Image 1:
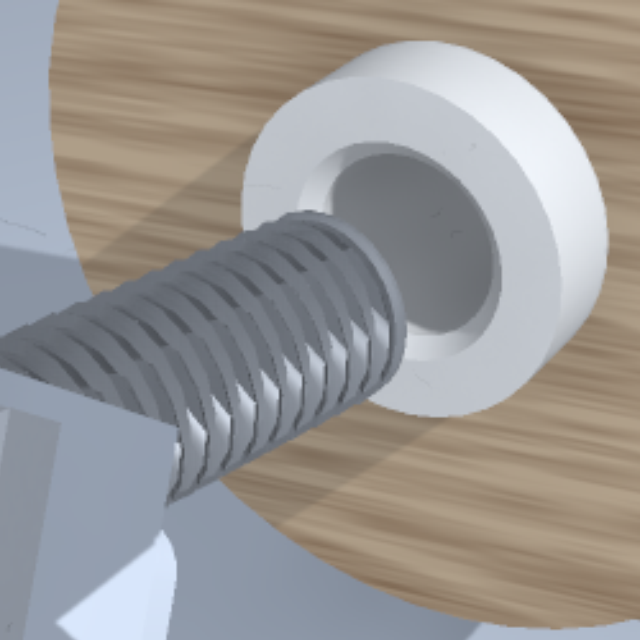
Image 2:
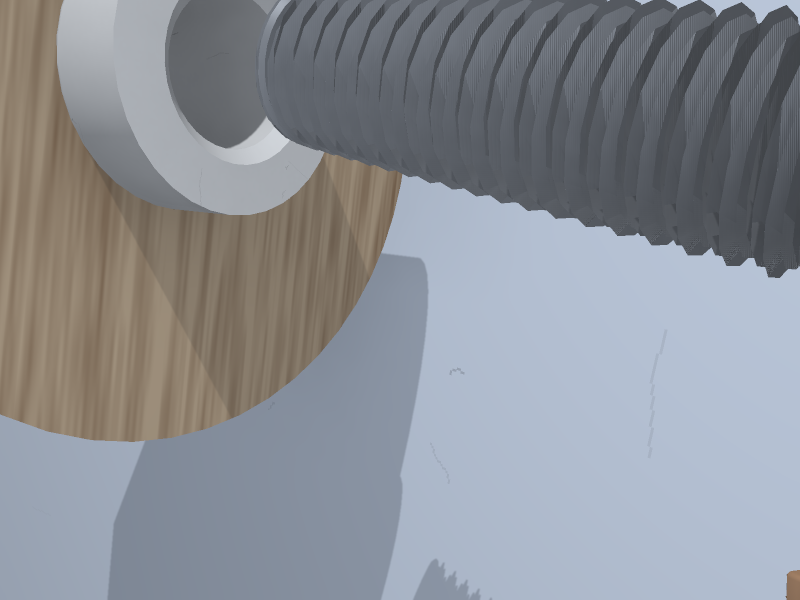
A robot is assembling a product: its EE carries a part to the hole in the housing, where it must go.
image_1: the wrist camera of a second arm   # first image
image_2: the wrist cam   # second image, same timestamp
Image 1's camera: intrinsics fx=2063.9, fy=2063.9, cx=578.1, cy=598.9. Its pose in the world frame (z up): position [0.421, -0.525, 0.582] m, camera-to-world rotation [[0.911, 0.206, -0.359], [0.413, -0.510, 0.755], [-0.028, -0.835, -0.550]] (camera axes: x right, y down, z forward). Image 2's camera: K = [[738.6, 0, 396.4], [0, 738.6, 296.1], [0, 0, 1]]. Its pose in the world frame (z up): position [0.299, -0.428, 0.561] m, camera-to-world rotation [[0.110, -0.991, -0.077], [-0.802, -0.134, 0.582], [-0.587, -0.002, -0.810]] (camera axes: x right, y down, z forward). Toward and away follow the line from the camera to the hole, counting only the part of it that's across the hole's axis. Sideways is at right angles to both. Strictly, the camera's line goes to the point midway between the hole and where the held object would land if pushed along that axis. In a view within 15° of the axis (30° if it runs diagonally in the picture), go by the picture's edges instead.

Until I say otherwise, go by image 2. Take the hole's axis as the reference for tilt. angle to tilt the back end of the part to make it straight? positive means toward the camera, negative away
-6.3°

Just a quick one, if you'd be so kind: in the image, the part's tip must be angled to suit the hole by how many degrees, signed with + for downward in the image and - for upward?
+8.7°

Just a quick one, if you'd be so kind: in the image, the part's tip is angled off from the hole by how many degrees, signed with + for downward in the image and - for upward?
-8.7°
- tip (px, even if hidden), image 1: (334,303)
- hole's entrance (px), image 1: (397,254)
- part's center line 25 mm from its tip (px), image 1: (156,389)
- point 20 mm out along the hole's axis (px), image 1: (298,332)
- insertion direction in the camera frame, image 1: [0.41, -0.51, 0.75]
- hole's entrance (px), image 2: (243,70)
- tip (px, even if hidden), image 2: (316,65)
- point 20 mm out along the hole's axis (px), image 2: (361,62)
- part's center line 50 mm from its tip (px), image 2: (734,137)
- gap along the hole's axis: 13.0 mm
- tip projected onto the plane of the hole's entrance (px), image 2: (242,70)
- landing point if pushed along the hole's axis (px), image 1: (397,253)

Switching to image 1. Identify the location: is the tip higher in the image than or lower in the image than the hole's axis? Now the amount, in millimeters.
0.0 mm
